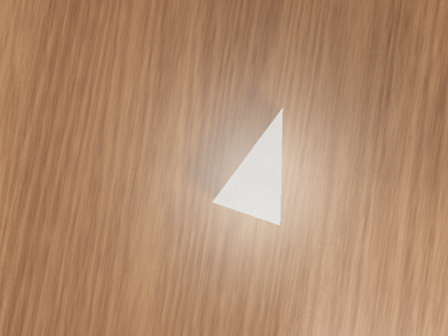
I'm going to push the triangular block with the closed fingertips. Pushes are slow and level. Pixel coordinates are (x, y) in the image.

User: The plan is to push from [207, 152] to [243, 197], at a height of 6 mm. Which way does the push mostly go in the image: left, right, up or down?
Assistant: down

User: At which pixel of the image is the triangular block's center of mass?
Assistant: [258, 178]

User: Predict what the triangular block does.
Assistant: It slides, and turns counterclockwise by about 35° (seen from above).
